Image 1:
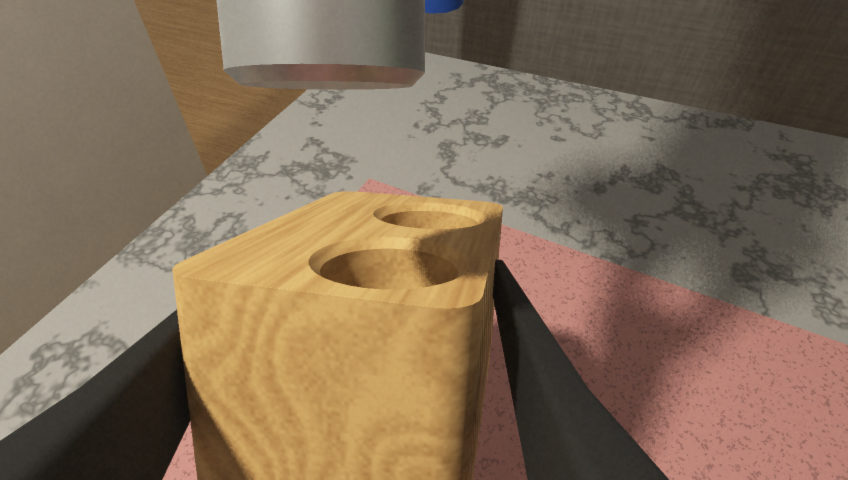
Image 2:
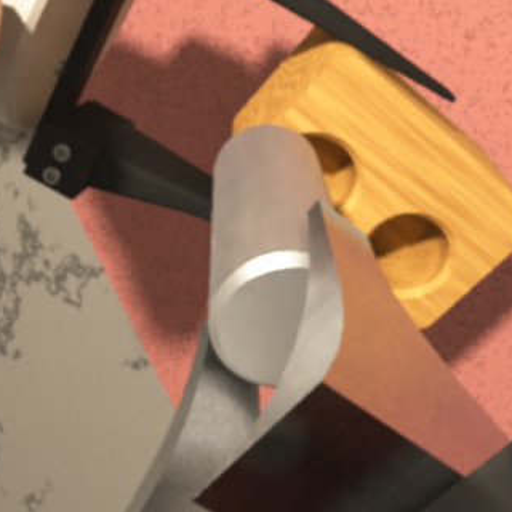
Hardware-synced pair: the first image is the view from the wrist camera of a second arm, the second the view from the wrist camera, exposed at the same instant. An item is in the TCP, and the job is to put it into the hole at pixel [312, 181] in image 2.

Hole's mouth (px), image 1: [390, 259]
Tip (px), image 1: [328, 86]
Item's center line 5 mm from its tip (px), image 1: [326, 44]
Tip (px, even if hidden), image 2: [266, 172]
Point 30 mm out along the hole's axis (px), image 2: [321, 230]
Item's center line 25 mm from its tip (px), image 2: [273, 217]
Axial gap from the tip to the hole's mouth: 3.01 cm
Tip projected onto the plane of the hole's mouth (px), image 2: [264, 129]
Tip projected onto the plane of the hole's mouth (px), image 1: [332, 299]
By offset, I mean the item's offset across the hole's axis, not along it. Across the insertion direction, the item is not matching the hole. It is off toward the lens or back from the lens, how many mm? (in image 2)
Toward the lens, 17.3 mm.
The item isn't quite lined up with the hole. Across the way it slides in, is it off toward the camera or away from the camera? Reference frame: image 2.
toward
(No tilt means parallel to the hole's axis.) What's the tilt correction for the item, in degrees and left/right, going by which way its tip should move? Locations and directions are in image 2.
2.1° right
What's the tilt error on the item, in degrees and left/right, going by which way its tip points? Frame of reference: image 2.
2.1° left
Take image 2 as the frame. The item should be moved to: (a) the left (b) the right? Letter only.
b
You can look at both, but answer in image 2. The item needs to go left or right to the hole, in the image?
Right
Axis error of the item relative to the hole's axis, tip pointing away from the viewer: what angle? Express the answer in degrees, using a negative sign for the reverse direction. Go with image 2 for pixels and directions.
1.1
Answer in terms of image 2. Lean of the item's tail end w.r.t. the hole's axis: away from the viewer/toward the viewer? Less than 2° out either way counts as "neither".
neither
